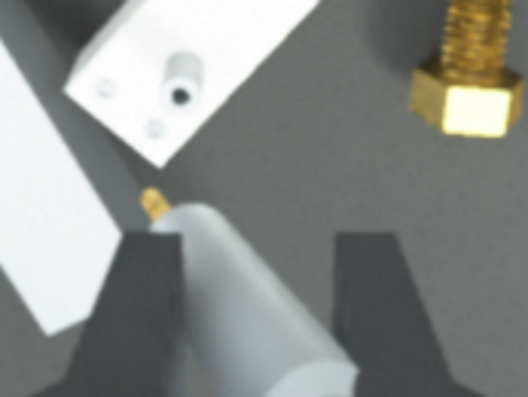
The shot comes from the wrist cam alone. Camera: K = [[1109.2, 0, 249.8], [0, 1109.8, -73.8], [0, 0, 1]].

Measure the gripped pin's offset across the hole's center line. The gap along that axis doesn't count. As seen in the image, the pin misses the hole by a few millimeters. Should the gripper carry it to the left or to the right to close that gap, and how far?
To the right, 2.5 mm
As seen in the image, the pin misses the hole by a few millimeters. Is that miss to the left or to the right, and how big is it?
To the left, 2.5 mm
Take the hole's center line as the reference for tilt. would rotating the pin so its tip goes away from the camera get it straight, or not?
no
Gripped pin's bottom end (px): (145, 191)
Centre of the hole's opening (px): (180, 97)
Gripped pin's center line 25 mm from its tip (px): (188, 249)
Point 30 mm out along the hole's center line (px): (165, 178)
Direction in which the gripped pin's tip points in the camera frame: [-0.29, -0.05, 0.95]
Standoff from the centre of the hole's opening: 3.45 cm
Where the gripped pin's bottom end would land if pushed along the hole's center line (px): (165, 96)
